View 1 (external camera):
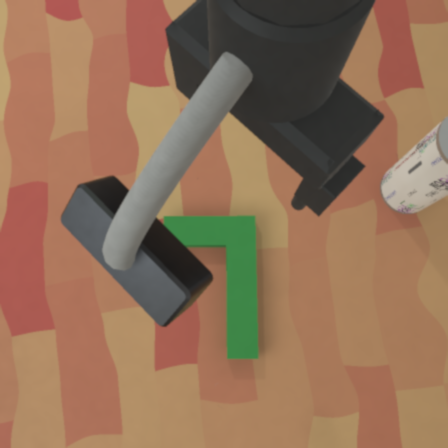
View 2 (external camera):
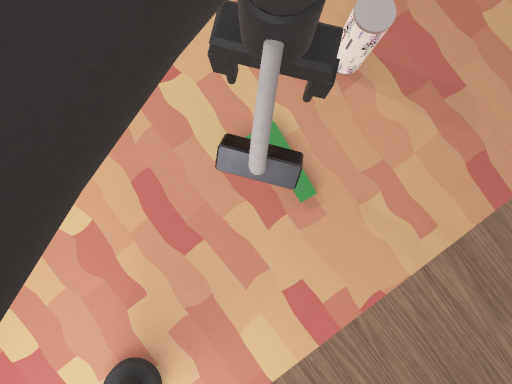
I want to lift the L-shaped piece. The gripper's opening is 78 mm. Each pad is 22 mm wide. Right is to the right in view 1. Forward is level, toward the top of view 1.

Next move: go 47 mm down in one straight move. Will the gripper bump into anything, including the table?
No
